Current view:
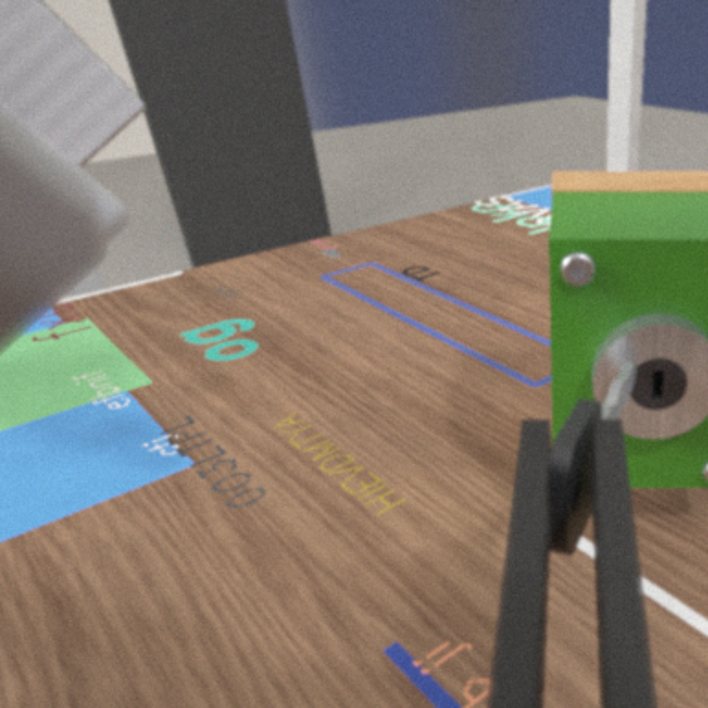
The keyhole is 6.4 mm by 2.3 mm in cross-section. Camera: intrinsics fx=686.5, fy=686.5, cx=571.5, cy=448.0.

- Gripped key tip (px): [631, 367]
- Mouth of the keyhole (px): [657, 384]
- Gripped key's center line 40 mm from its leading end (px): [577, 475]
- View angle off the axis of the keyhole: 30°
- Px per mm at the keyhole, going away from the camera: 4.3
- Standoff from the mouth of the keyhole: 0.9 mm
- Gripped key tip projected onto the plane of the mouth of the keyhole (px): [631, 365]
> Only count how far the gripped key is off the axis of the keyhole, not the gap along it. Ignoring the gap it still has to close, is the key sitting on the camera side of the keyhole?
Yes
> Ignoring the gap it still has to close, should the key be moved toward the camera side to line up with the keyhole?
No
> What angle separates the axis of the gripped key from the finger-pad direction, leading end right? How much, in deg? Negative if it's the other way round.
16
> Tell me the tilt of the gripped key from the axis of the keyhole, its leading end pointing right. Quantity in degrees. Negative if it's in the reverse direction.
15
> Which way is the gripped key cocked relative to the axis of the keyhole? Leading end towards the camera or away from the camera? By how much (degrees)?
Away, 6°
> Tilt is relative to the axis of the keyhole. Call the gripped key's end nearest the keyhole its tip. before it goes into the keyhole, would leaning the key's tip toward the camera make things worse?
no
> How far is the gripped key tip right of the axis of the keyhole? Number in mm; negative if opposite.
-4.5
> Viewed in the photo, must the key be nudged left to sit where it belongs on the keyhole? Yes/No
No
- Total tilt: 16°
